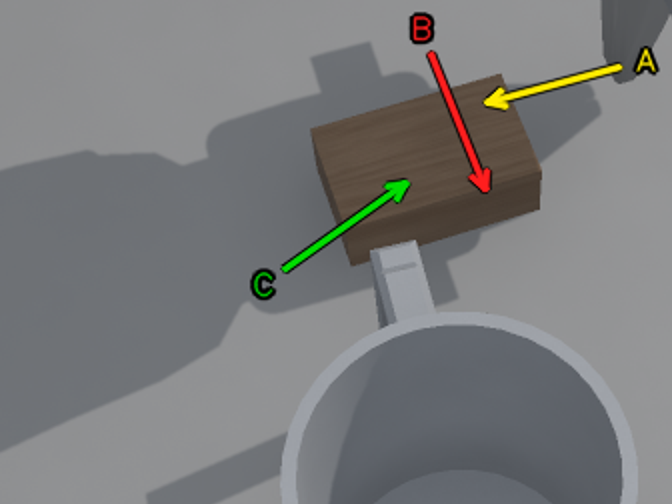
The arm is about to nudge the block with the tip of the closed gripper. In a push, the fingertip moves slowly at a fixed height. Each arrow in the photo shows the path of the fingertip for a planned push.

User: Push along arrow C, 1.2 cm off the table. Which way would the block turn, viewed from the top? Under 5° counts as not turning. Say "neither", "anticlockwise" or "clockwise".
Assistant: neither

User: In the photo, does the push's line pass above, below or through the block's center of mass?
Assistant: Through it

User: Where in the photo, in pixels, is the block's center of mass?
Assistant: (426, 169)

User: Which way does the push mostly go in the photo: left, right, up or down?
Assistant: right

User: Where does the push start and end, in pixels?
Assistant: From (285, 268) to (405, 183)
